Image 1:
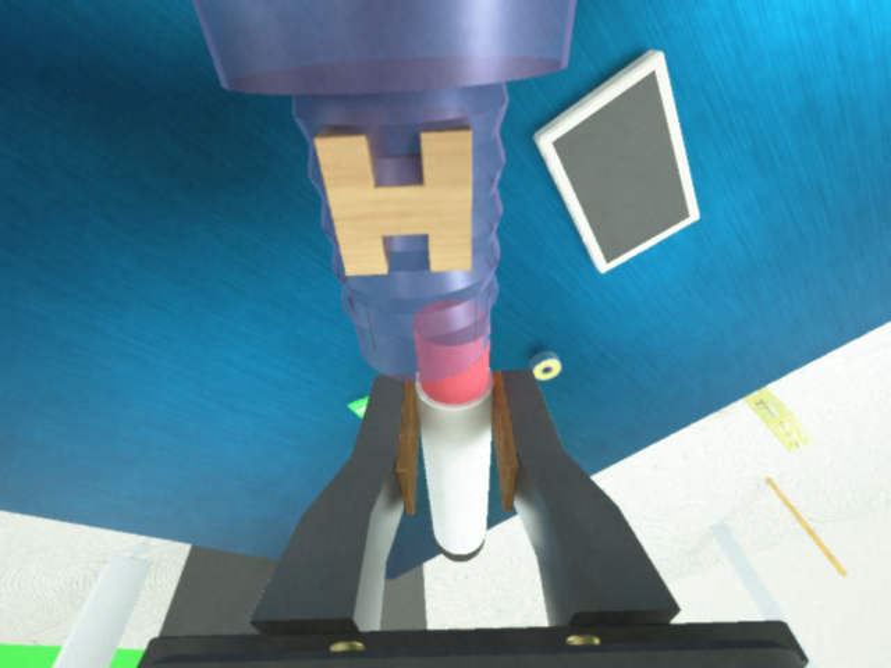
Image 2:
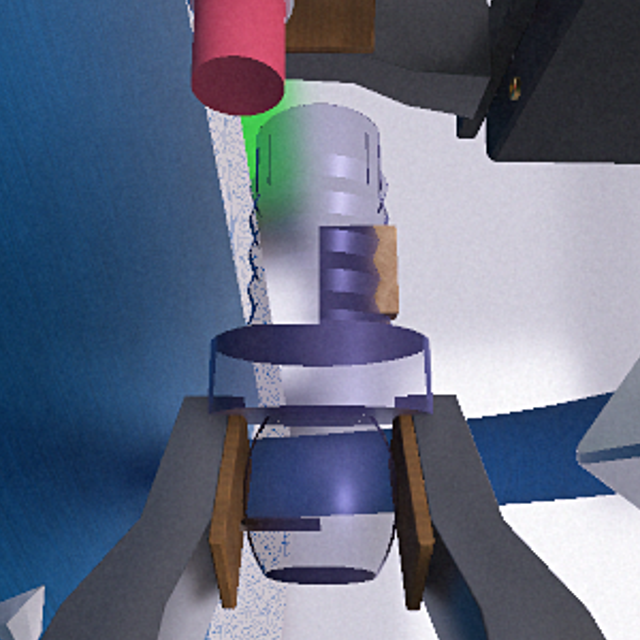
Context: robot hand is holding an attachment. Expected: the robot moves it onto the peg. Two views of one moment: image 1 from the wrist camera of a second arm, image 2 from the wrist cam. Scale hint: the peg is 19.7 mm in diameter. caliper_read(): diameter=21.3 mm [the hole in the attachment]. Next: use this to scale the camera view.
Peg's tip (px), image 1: (451, 321)
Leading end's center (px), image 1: (424, 336)
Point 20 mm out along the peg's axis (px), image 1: (448, 249)
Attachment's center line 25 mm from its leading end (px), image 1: (413, 219)
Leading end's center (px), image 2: (318, 140)
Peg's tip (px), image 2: (238, 88)
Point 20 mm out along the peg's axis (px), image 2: (235, 175)
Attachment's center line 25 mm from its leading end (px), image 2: (318, 250)
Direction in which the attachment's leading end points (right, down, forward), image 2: [0.00, -0.98, 0.22]
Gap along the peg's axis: 9.1 mm
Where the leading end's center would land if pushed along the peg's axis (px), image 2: (317, 103)
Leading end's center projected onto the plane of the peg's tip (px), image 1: (427, 367)
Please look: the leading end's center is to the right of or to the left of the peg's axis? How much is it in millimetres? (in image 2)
Right, 17.1 mm
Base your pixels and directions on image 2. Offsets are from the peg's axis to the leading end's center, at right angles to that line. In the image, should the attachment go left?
Yes
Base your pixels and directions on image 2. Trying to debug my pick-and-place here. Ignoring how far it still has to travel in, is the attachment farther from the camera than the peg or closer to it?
Farther
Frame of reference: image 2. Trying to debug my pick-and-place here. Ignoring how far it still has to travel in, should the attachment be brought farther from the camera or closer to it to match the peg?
Closer
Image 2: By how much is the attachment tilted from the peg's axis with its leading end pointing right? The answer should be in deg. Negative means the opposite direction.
0
